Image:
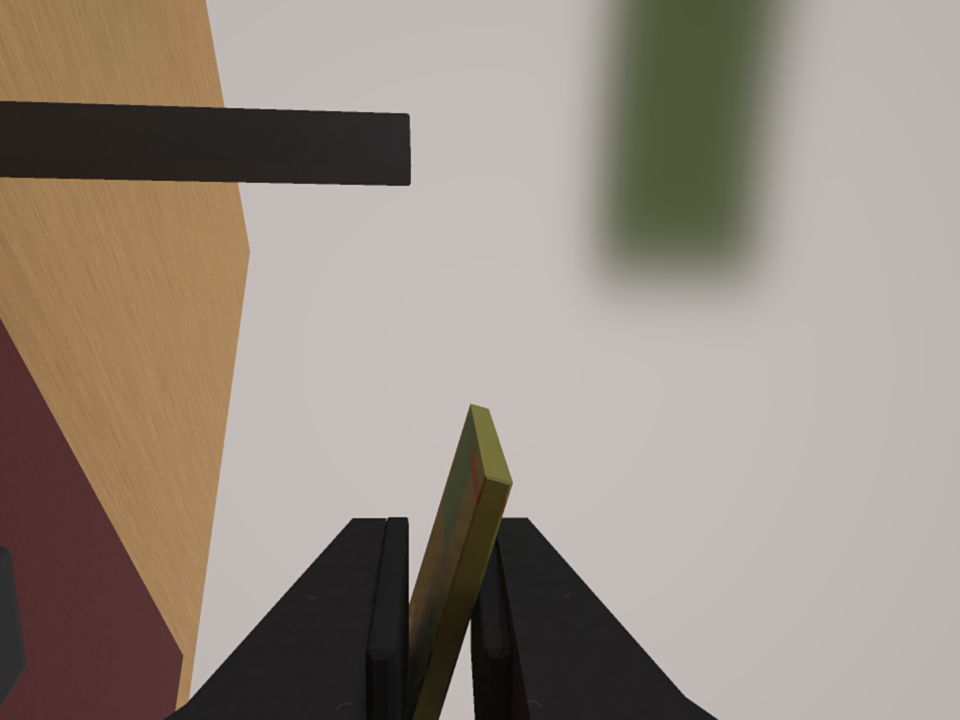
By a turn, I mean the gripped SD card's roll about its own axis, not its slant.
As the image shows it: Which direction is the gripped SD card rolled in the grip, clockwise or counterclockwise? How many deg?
16° clockwise
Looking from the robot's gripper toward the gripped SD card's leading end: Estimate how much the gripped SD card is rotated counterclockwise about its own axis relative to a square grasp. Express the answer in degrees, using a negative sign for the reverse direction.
-16
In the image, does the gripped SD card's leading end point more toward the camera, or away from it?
Away
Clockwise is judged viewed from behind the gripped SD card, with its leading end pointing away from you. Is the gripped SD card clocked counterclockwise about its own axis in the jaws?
No
